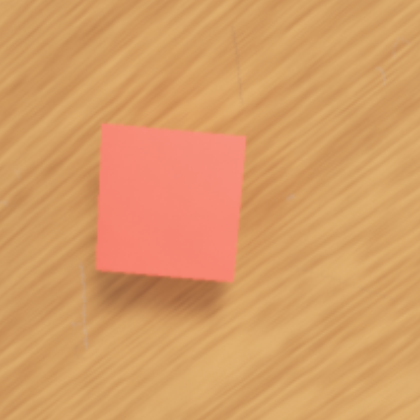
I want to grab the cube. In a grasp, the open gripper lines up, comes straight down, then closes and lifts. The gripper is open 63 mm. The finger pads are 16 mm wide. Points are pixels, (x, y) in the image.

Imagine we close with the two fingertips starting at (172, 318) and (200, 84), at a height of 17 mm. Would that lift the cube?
Yes.
